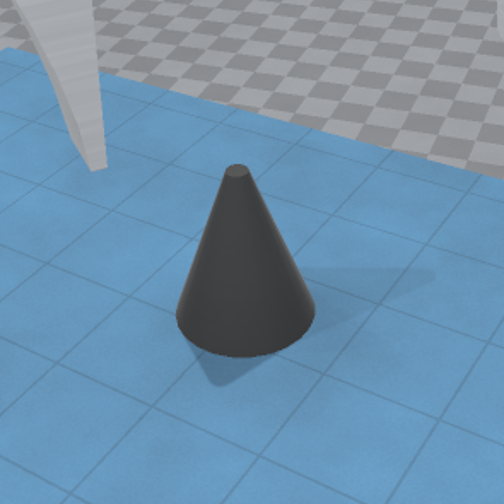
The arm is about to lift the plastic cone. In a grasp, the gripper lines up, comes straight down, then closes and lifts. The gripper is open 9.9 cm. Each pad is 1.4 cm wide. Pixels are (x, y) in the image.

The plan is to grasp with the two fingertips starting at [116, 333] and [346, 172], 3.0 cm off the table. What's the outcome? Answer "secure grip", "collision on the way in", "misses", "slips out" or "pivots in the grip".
secure grip
